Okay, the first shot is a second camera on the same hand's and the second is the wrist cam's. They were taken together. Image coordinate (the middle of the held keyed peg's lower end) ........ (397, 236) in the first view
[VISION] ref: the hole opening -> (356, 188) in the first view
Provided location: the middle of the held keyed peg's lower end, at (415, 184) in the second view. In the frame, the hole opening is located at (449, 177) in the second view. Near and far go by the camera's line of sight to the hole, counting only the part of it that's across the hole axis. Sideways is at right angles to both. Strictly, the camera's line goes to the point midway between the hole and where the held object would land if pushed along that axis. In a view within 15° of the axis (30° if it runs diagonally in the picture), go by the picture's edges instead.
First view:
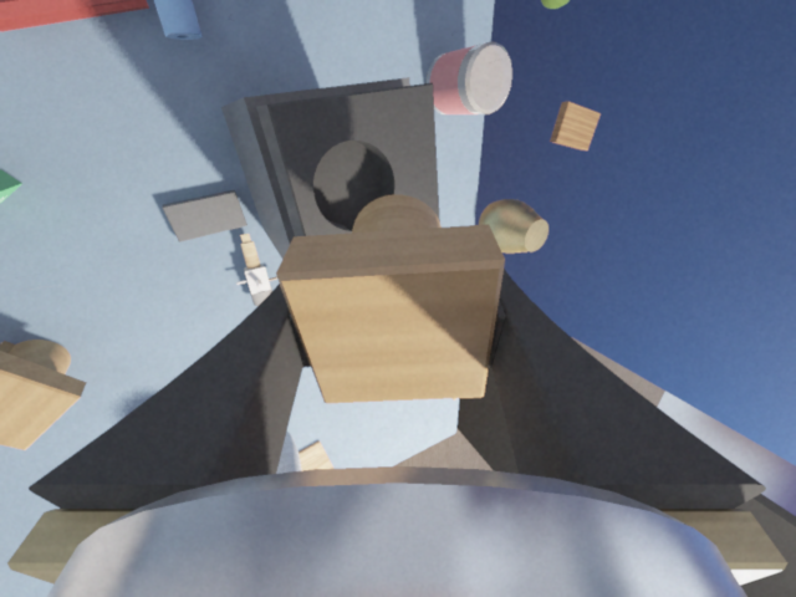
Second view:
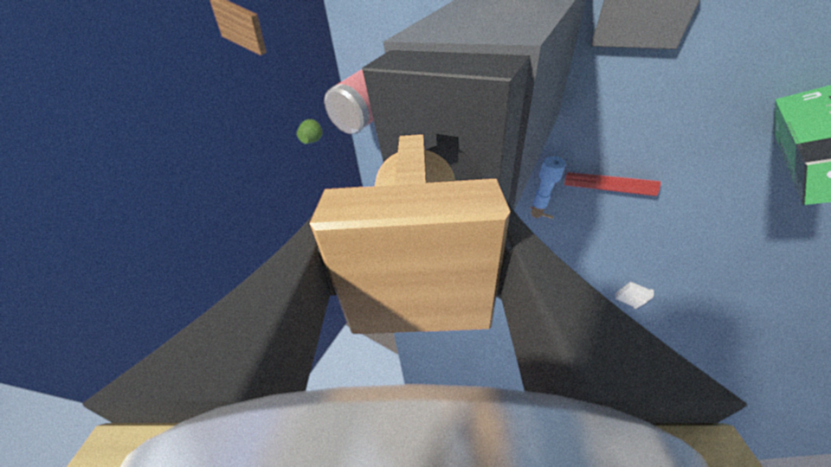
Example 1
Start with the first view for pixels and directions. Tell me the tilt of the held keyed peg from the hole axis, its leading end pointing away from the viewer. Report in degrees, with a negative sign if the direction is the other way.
20

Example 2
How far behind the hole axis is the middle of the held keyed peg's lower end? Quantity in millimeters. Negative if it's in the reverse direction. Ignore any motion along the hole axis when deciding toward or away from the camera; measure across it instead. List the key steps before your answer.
The first view: leading end at (397, 236), hole at (356, 188)
The second view: leading end at (415, 184), hole at (449, 177)
Let g be the gap along the axis, d the offset away from the first view's camera, and s the offset downward in the first view
s ≈ 7.7 mm
In the first view it looks 16.3 mm out along the axis: 0.4 g + 0.91 d - 0.07 s = 16.3
In the second view it looks 8.7 mm out along the axis: 0.69 g - 0.09 d - 0.72 s = 8.7
Solving: g = 21.8 mm, d = 8.9 mm
Answer: 8.9

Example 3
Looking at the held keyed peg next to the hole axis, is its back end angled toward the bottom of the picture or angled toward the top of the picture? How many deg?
down, 24°
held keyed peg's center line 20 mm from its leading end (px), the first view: (397, 273)
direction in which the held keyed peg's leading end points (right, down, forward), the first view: [0.00, -0.64, 0.77]
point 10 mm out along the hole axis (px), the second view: (438, 192)
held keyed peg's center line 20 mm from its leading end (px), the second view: (415, 219)
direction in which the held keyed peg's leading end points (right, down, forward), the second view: [0.00, -0.64, 0.77]
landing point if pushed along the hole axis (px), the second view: (442, 152)
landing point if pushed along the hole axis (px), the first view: (368, 219)

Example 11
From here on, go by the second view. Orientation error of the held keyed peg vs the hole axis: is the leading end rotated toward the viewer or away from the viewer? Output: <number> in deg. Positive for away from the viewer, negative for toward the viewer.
24

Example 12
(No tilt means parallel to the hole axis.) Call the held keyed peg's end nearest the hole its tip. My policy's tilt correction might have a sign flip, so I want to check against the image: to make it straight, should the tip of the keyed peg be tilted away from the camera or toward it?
The tip should be tilted toward the camera.
